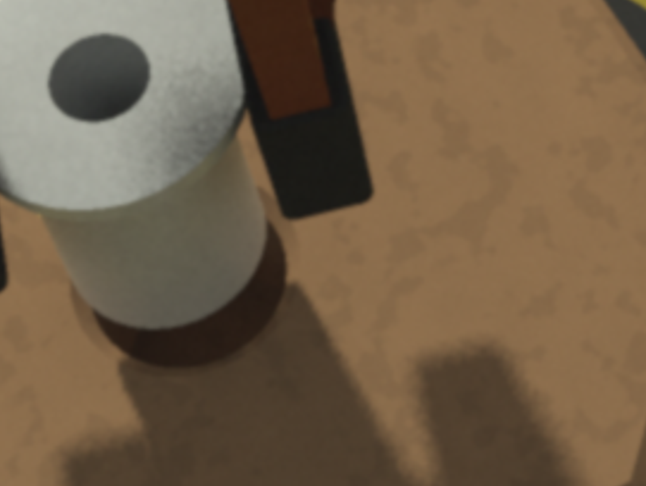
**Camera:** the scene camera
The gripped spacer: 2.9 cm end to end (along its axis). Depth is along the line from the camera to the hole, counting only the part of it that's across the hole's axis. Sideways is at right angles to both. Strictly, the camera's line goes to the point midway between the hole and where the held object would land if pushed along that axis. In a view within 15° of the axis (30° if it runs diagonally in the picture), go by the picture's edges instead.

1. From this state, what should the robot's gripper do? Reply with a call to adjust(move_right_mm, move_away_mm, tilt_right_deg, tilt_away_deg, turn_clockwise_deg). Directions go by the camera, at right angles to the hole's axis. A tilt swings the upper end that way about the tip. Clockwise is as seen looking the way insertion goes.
adjust(0.5, 0.2, 0, 0, 0)
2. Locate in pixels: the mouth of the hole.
[185, 270]
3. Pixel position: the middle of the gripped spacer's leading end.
[165, 237]
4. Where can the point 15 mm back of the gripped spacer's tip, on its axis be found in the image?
[132, 157]
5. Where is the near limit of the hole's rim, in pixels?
[219, 352]
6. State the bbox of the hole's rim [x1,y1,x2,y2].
[86, 183, 284, 361]
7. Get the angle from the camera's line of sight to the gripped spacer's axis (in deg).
29.6°
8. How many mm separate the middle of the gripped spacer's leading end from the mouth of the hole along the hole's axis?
7.6 mm
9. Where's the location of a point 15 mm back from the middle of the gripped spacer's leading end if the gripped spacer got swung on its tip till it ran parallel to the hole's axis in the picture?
[132, 157]
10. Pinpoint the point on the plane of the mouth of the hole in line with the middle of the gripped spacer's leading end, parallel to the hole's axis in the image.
[181, 274]
